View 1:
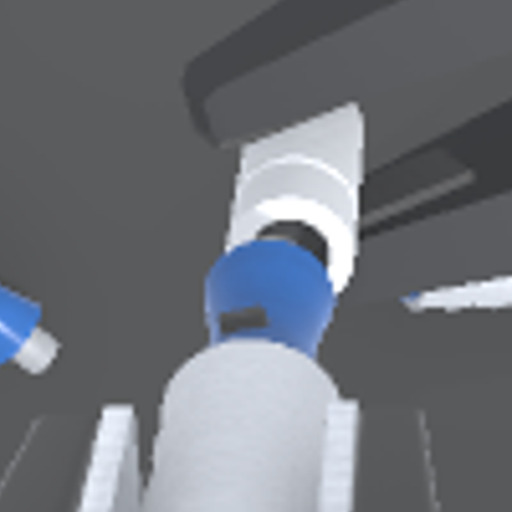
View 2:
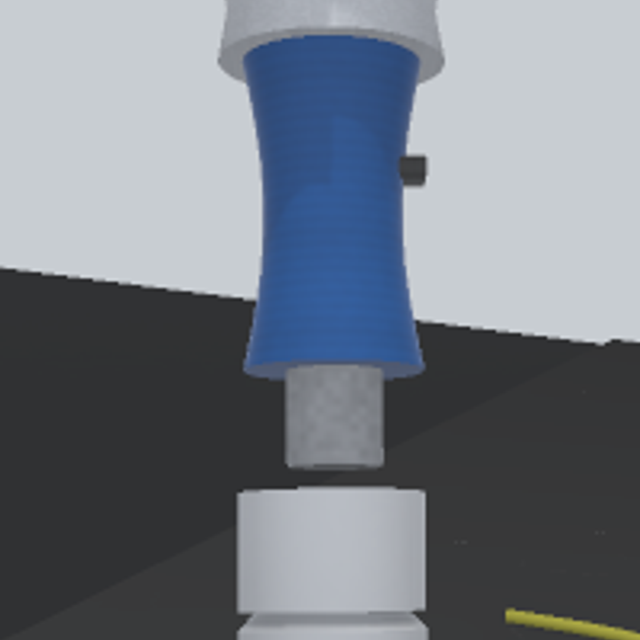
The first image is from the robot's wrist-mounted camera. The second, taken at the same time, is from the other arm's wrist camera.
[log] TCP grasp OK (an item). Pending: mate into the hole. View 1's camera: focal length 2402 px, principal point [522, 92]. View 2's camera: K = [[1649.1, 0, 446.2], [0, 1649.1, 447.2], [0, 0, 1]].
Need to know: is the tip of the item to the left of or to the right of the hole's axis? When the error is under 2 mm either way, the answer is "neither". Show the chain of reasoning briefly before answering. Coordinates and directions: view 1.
Tip at [273, 264], hole at [290, 254]
Gap along the axis ≈ 1.5 mm
Pushed straight in, it lands at [274, 255]
Its miss has a component of 15.3 px to the left
Scale that way ≈ 12.85 px/mm
Offset = 15.3 / 12.85 = 1.2 mm
Answer: neither

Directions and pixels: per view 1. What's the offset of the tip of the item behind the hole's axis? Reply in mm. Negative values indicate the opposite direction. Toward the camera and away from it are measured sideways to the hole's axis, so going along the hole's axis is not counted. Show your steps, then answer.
View 1: tip at [273, 264], hole at [290, 254]
View 2: tip at [335, 467], hole at [331, 492]
Let g be the gap along the axis, d the offset away from view 1's camera, and s the offset to the right in view 1
s ≈ -1.2 mm
In view 1 it looks 0.9 mm out along the axis: 0.47 g + 0.88 d + 0.01 s = 0.9
In view 2 it looks 1.4 mm out along the axis: 1.0 g - 0.02 d + 0.05 s = 1.4
Solving: g = 1.5 mm, d = 0.3 mm
Answer: 0.3
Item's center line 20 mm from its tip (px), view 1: [255, 400]
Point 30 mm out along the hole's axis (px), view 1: [264, 466]
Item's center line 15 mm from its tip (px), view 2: [332, 196]
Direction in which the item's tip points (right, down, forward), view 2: [0.01, 1.00, -0.08]
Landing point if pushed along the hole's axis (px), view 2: [335, 494]
